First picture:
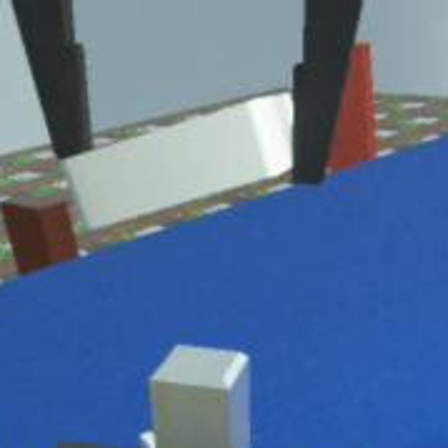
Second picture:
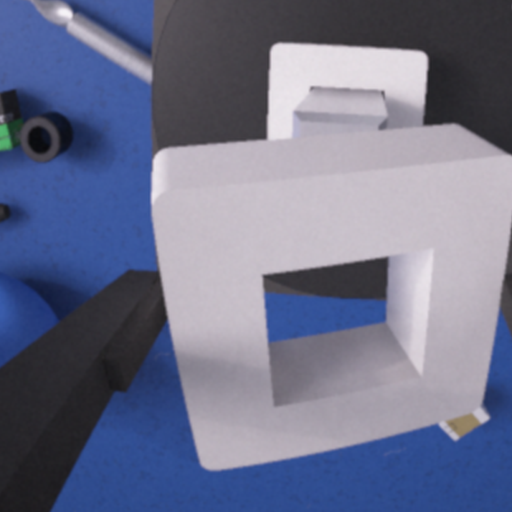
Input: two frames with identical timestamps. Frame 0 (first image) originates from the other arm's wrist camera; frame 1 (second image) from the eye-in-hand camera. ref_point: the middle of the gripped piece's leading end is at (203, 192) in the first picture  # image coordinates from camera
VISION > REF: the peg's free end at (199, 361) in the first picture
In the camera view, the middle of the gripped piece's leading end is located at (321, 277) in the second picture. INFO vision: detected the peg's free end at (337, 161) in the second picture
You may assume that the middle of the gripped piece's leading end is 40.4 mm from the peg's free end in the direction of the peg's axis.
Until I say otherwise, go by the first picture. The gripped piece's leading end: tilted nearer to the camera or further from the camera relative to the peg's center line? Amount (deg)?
nearer, 12°
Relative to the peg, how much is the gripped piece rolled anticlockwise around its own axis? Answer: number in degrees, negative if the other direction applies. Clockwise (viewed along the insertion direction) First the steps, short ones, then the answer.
Across its leading end, its midline runs from (116, 218) to (294, 165)
Matched to the peg, that would run from (118, 217) to (292, 166)
So it's rolled about 3° anticlockwise
Final answer: 3
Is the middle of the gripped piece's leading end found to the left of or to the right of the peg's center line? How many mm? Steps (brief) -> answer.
Leading end at (203, 192), peg at (199, 361)
Gap along the axis ≈ 40.4 mm
Pushed straight on, it lands at (210, 347)
Its miss has a component of 11.2 px to the right
Scale that way ≈ 3.71 px/mm
Offset = 11.2 / 3.71 = 3.0 mm
Final answer: right, 3.0 mm
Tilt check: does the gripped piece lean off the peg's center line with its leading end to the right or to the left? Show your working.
Leading end at (203, 192)
10 mm back along its center line: (189, 149)
If it were straight, that would be at (201, 149)
The difference has a component of 12.1 px to the left
At about 4.14 px/mm, that's 12.1 / 4.14 = 2.9 mm
Its rear end leans asin(2.9 / 10) = 17° that way, so its leading end points to the right
Final answer: right
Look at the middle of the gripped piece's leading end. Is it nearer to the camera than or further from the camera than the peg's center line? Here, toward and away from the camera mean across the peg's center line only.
further
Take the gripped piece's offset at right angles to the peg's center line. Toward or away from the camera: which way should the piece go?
Toward the camera
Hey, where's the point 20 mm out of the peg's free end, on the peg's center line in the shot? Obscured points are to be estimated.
(195, 286)
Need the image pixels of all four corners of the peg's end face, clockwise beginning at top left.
(177, 345), (239, 352), (223, 377), (158, 370)
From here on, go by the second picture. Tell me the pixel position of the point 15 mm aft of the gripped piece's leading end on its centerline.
(349, 330)
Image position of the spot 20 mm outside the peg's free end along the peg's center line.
(332, 185)
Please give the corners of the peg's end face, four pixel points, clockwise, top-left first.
(300, 121), (378, 125), (373, 200), (297, 196)
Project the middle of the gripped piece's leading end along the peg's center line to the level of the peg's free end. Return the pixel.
(334, 203)
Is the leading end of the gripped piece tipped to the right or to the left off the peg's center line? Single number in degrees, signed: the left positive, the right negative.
20
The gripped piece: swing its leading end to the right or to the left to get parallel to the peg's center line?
right
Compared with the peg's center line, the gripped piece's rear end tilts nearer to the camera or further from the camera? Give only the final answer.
further
